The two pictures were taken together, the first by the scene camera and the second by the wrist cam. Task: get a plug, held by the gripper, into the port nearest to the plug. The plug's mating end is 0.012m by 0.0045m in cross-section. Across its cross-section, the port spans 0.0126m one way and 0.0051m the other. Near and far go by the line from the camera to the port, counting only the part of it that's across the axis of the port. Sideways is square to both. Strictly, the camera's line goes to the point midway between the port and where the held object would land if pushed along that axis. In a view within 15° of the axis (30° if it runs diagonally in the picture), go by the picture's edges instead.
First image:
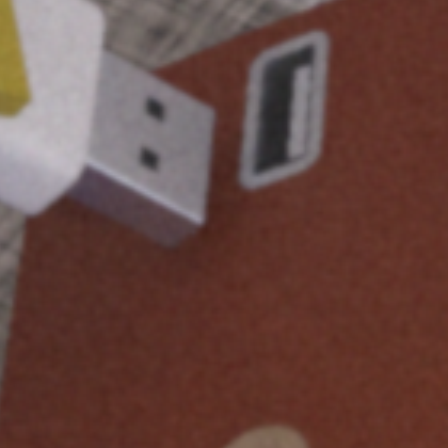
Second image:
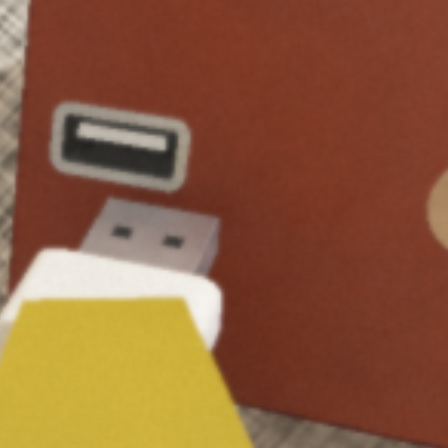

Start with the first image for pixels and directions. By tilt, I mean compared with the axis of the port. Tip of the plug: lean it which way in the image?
Left
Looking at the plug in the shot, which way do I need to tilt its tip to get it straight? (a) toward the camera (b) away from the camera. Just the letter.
b
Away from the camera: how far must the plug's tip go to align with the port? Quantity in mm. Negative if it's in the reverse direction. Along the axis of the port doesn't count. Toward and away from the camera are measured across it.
1
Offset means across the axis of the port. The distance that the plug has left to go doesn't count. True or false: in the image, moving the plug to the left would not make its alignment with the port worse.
False
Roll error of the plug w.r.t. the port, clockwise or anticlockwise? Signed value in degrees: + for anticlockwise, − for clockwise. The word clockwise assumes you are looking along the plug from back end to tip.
0
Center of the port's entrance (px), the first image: (284, 109)
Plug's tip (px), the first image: (194, 180)
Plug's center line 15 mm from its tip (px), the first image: (37, 95)
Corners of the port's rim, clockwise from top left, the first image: (263, 62), (316, 41), (307, 157), (252, 177)
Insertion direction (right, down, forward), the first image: [0.55, 0.56, 0.62]
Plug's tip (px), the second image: (163, 224)
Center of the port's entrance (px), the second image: (118, 146)
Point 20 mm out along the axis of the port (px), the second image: (53, 182)
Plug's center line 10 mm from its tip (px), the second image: (134, 280)
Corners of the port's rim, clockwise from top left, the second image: (64, 112), (179, 131), (173, 180), (60, 160)
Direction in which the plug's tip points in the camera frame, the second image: [0.32, -0.66, 0.68]
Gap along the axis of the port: 2 mm
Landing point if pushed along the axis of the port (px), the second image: (167, 220)
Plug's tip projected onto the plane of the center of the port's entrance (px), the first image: (207, 194)
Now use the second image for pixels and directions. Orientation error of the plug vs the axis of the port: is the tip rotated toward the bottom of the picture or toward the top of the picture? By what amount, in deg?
Up, 20°
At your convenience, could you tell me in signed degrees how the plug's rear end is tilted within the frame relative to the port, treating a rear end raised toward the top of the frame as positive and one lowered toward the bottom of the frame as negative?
-20°
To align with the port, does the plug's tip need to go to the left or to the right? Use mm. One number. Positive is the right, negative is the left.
-5
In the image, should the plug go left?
Yes
